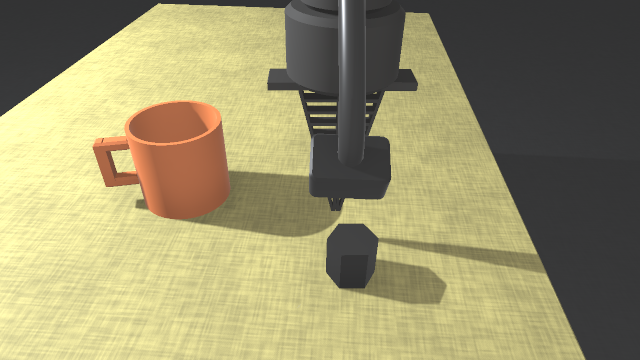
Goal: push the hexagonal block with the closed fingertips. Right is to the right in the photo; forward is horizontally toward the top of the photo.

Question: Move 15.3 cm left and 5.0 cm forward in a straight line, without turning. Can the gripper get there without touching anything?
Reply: No
